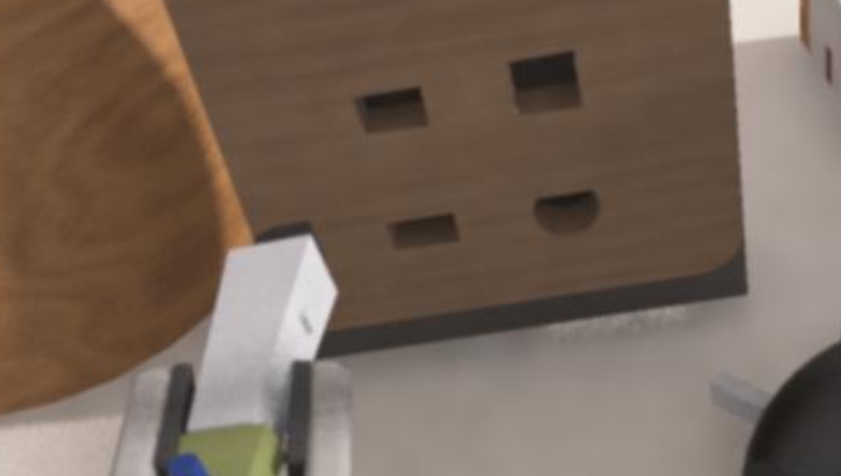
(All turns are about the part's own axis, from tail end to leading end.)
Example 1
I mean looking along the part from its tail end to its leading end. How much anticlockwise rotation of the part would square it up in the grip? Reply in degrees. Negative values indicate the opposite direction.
-17
